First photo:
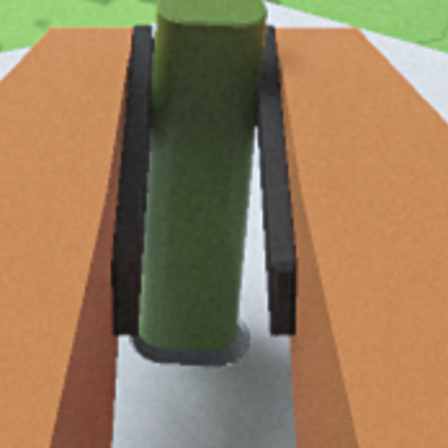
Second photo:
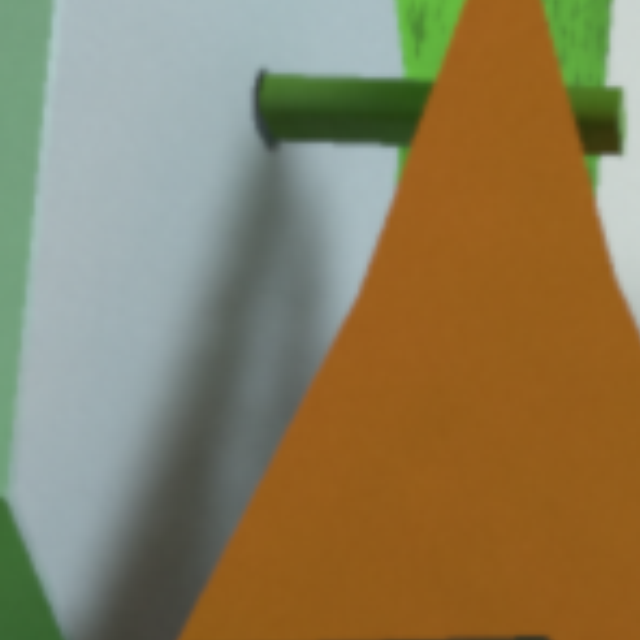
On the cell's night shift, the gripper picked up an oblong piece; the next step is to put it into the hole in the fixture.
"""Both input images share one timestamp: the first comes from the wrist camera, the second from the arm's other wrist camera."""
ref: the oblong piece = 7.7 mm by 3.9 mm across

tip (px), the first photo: (187, 330)
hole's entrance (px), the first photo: (189, 335)
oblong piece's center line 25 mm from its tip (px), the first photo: (208, 64)
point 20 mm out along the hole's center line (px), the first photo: (205, 126)
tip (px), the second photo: (270, 107)
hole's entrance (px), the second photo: (268, 111)
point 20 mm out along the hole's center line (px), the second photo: (502, 121)
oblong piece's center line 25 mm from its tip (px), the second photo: (565, 120)
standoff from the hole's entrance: 0.2 mm
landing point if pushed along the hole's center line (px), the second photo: (268, 107)
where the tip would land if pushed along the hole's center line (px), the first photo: (187, 331)
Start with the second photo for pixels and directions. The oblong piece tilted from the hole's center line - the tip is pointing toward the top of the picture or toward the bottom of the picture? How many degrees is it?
0.0°
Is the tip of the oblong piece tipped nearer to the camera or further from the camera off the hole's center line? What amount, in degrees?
0.0°
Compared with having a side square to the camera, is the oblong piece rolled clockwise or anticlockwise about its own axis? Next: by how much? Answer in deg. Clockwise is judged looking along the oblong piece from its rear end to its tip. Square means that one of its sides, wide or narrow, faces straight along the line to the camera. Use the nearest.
clockwise, 29.0°
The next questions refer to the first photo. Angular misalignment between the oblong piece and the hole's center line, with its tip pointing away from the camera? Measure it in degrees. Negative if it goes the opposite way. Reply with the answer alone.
0.0
